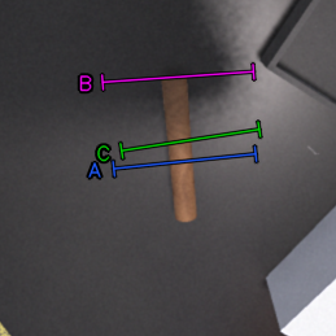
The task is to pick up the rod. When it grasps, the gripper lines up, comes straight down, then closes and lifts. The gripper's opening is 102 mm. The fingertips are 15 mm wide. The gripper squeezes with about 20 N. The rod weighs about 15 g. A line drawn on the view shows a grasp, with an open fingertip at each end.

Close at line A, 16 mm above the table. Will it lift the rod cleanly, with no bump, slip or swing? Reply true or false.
false
